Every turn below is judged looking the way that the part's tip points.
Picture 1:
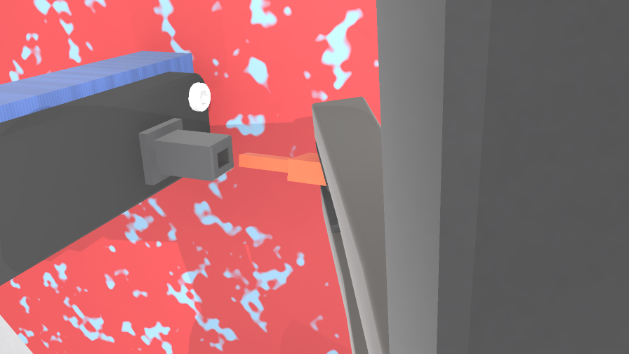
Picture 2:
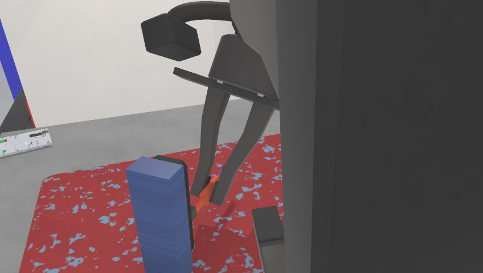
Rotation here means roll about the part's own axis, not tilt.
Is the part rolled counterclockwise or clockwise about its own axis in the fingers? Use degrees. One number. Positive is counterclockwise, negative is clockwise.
-22
